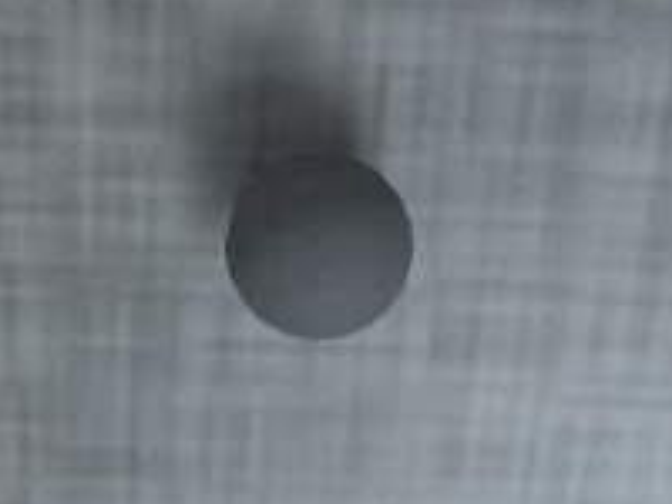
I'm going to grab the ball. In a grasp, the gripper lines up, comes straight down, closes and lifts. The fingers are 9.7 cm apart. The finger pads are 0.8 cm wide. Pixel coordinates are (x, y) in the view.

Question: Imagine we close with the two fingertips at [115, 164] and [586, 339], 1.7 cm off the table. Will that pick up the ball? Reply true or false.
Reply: true
